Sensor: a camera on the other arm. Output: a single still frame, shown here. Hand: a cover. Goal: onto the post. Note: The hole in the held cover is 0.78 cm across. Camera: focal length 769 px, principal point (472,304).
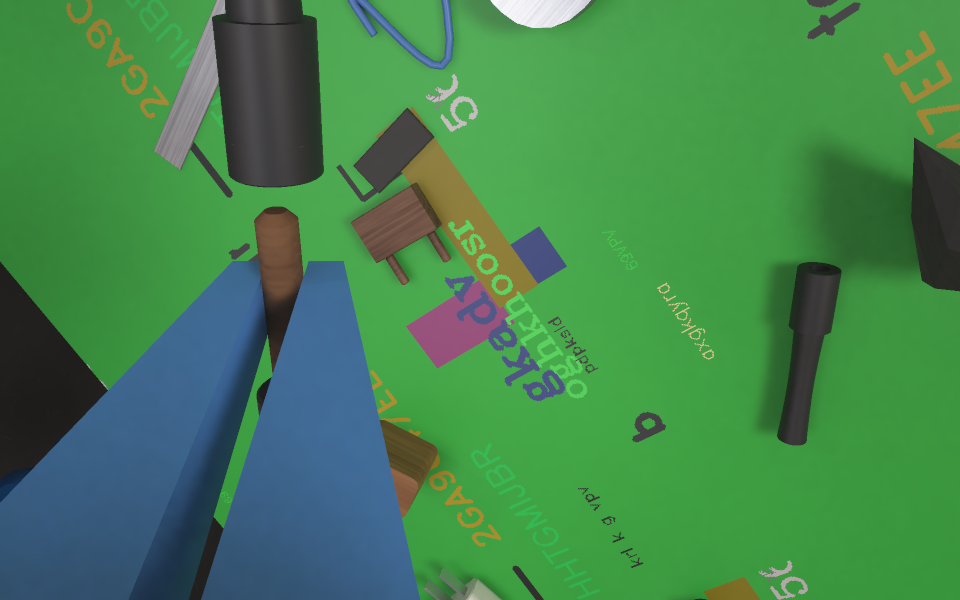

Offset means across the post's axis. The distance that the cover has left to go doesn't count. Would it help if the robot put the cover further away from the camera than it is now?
No
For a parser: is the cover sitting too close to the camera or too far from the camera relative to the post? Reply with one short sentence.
It is too far from the camera.
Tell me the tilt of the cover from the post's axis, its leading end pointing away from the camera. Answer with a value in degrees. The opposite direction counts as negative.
0
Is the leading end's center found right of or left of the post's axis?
right
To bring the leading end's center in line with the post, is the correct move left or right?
left
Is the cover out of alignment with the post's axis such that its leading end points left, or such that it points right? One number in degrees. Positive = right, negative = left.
-1
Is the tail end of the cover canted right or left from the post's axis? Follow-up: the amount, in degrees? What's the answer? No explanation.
1° right
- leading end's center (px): (276,173)
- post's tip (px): (275,210)
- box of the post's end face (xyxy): [263, 206, 287, 214]
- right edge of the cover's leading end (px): (323,171)
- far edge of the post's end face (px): (274,206)
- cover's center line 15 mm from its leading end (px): (269,82)
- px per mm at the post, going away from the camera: 2.1
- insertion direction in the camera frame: [-0.02, 0.88, 0.47]
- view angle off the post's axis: 70°
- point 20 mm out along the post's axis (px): (262,88)
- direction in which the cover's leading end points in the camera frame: [-0.04, 0.89, 0.45]
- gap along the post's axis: 5 mm
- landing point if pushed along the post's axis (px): (279,201)
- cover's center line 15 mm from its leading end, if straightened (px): (267,82)
